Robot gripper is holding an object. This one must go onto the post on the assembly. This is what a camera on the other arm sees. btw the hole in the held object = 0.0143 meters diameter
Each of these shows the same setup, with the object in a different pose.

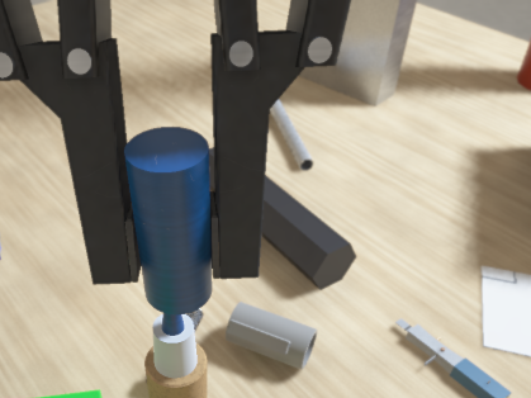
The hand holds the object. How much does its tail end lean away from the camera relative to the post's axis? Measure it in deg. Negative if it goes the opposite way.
0
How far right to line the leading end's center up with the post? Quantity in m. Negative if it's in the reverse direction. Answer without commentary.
-0.0022
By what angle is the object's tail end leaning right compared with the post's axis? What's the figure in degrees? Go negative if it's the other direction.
-1
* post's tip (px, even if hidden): [171, 301]
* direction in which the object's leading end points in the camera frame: [0.03, 0.69, 0.73]

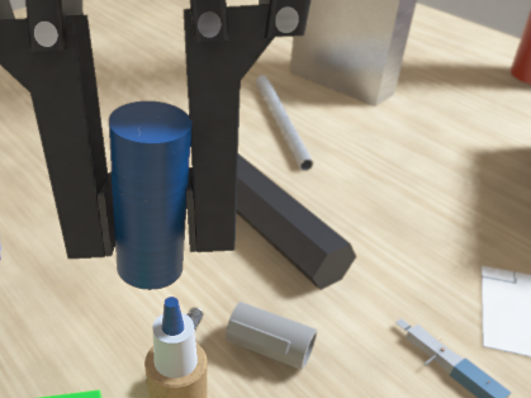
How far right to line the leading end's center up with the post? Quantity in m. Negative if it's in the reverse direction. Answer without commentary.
0.0049
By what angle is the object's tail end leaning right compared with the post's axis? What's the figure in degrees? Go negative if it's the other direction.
5
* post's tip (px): [171, 301]
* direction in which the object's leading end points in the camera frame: [-0.06, 0.69, 0.72]

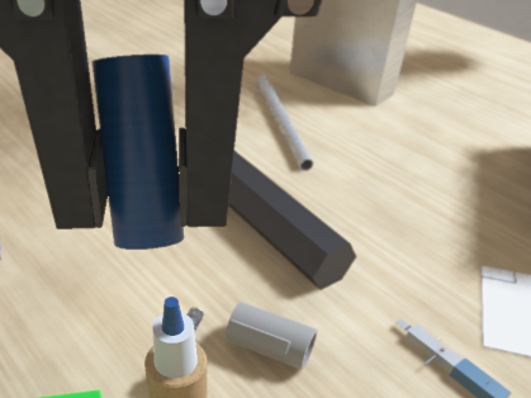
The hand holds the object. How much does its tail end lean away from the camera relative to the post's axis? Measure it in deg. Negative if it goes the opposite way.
29
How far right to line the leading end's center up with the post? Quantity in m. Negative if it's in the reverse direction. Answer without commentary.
0.0043
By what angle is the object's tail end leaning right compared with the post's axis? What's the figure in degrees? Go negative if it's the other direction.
0
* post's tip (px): [171, 301]
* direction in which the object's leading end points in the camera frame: [0.07, 0.95, 0.31]

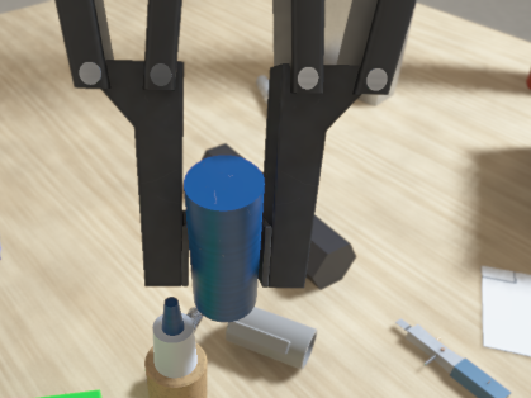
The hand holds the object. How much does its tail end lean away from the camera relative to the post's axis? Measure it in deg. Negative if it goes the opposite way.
-7
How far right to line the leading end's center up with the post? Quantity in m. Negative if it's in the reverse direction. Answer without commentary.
-0.0150
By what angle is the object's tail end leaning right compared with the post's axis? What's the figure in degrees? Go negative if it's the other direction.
-2
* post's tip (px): [171, 301]
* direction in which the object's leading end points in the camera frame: [0.05, 0.59, 0.81]

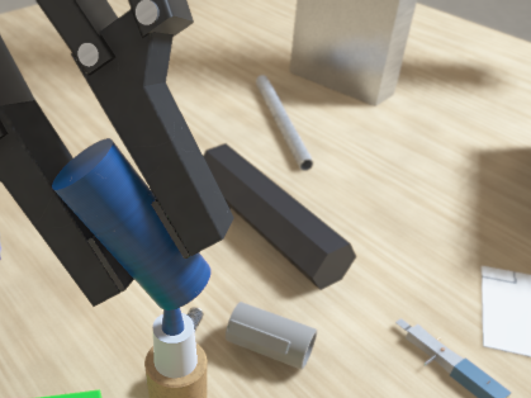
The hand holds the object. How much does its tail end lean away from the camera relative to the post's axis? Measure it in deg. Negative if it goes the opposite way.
9
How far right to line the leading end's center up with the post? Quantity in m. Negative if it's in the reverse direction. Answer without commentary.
-0.0038
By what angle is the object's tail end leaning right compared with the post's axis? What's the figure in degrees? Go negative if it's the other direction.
-31
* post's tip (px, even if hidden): [171, 301]
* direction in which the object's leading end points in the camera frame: [0.54, 0.65, 0.54]

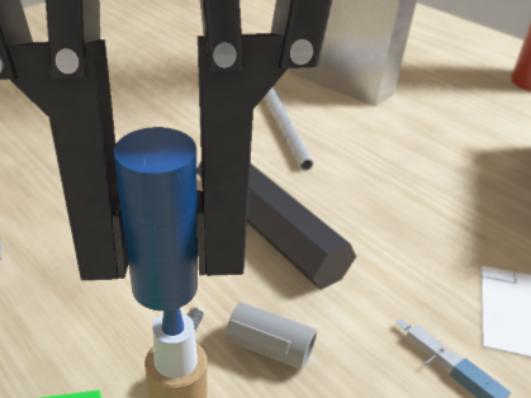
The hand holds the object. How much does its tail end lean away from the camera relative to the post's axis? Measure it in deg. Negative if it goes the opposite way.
-1
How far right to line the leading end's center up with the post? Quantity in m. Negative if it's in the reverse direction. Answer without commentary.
0.0015
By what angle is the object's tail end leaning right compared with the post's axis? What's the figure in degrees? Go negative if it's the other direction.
1
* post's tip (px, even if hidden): [171, 301]
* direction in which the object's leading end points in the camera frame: [0.00, 0.68, 0.74]

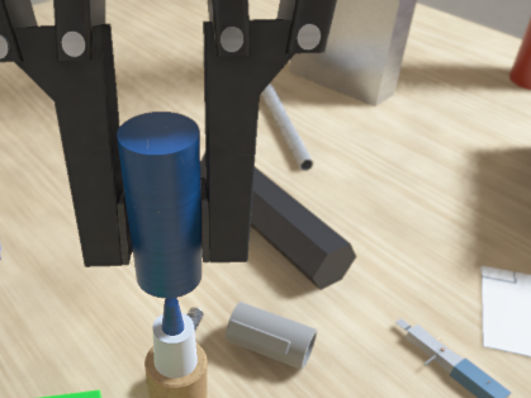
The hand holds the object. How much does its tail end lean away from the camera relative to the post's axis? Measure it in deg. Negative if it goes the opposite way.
0
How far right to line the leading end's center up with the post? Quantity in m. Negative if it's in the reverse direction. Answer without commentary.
0.0000
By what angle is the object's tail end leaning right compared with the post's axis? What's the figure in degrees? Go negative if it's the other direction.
0
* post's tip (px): [171, 301]
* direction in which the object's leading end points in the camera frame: [0.02, 0.69, 0.73]

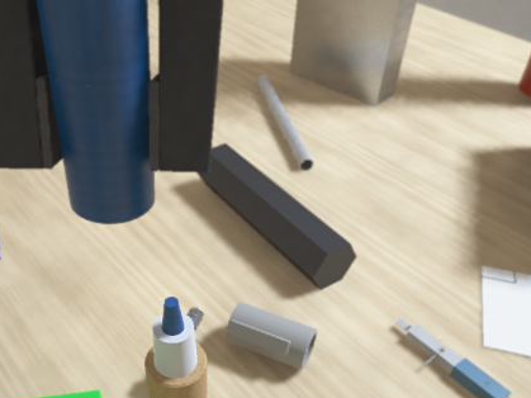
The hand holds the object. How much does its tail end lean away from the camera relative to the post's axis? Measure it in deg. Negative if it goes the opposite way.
2
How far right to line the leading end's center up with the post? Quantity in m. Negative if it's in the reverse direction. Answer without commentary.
0.0111
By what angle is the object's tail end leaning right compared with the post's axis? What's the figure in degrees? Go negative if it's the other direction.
3
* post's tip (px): [171, 301]
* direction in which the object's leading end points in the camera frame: [-0.02, 0.72, 0.70]
